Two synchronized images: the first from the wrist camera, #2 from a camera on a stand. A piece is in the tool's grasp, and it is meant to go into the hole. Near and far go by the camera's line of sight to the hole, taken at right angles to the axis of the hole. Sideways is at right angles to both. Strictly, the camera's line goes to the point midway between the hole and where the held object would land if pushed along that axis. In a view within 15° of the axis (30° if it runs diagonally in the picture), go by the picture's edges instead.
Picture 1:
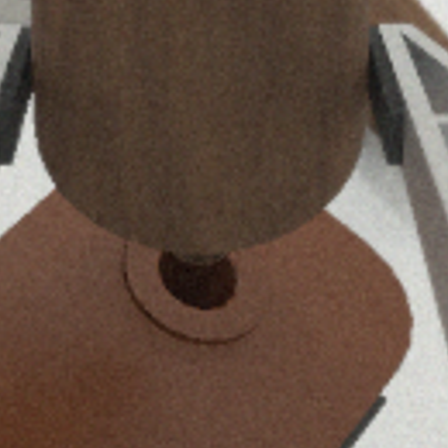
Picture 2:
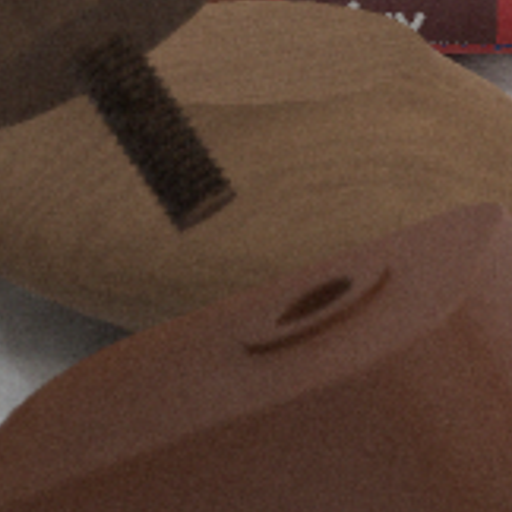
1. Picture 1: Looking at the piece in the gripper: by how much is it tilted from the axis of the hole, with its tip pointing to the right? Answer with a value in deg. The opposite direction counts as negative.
16
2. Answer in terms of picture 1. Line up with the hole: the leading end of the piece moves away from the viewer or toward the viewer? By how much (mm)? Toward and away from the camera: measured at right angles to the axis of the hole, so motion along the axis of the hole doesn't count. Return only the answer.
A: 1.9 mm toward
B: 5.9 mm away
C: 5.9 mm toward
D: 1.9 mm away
B
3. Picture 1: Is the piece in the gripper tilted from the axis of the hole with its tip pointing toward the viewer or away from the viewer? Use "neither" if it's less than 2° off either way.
Away
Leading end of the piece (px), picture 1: [199, 234]
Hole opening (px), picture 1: [199, 272]
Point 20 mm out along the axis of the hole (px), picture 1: [261, 168]
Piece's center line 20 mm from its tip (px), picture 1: [199, 119]
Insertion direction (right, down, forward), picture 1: [-0.32, 0.63, 0.70]
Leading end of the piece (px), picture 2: [208, 212]
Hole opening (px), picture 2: [312, 300]
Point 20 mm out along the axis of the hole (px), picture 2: [221, 134]
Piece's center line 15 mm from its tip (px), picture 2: [128, 94]
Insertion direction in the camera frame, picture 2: [0.43, 0.86, 0.28]
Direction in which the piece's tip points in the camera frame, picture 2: [0.56, 0.83, -0.03]
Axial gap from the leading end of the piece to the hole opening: 12.8 mm
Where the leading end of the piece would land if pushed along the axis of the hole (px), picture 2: [265, 316]
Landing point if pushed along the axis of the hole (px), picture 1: [161, 299]
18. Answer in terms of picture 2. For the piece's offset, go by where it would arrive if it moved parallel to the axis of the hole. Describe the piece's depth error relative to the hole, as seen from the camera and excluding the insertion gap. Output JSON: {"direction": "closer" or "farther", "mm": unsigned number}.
{"direction": "farther", "mm": 3.6}
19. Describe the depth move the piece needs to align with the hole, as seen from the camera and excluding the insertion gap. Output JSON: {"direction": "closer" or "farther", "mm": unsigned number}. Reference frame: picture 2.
{"direction": "closer", "mm": 3.6}
